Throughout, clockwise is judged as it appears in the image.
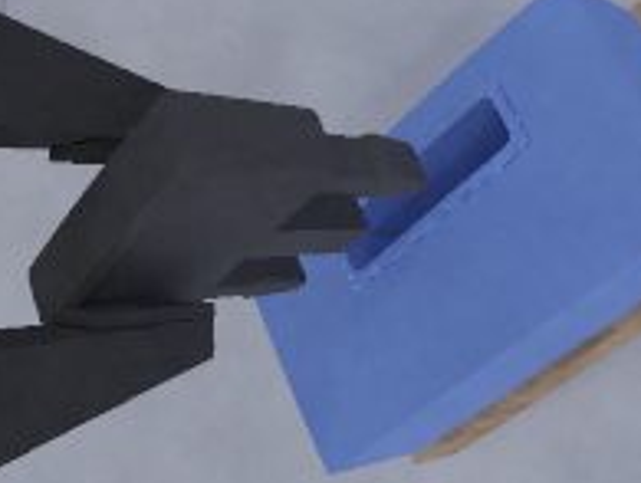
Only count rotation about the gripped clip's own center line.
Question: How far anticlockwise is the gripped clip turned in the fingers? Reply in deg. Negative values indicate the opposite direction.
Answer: +29

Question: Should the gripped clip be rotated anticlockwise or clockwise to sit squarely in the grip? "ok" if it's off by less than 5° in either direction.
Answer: Clockwise
